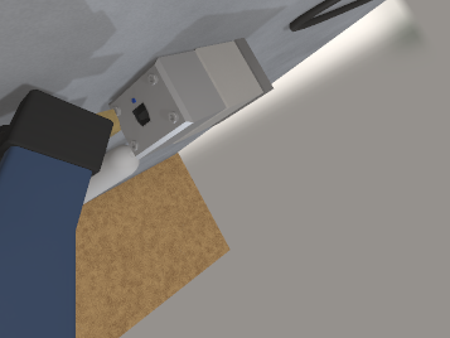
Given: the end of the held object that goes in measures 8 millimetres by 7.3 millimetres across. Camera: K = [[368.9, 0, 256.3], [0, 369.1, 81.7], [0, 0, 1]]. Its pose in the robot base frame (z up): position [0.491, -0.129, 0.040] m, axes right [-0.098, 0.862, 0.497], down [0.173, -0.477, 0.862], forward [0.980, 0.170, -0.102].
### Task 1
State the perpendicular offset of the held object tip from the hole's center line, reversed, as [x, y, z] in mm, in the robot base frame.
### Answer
[5.6, -5.8, -1.0]

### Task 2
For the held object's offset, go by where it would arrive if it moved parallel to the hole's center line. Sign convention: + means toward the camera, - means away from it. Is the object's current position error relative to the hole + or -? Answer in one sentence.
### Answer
The error is +.

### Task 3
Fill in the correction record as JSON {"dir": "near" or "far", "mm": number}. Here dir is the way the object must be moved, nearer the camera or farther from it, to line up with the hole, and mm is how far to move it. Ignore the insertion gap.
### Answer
{"dir": "far", "mm": 8.1}

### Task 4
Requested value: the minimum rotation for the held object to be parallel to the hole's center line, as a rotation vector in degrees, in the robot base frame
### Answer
[-1, 1, 3]

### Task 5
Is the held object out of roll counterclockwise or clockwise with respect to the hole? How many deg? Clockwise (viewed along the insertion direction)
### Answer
1° clockwise
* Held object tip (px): [112, 123]
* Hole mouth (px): [141, 115]
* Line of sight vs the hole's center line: 52°
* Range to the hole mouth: 15.0 cm
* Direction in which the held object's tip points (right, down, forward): [0.51, -0.16, 0.85]
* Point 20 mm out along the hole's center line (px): [96, 131]
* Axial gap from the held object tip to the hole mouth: 18.5 mm
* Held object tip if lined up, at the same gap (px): [100, 130]
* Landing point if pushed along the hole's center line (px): [154, 108]
